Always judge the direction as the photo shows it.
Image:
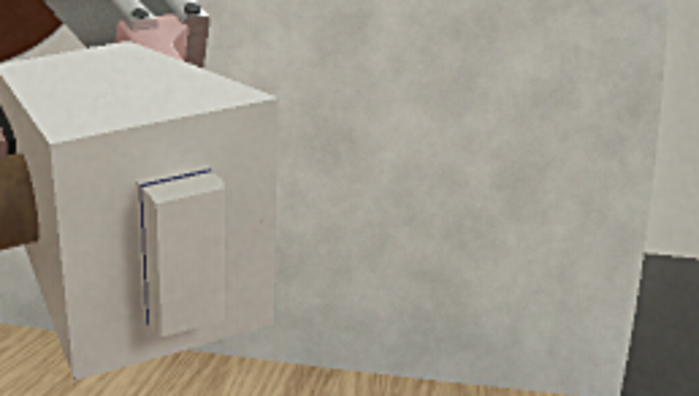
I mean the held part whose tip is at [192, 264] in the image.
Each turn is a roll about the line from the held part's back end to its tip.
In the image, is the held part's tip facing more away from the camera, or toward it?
toward

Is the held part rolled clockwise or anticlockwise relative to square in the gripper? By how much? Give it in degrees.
2 degrees anticlockwise
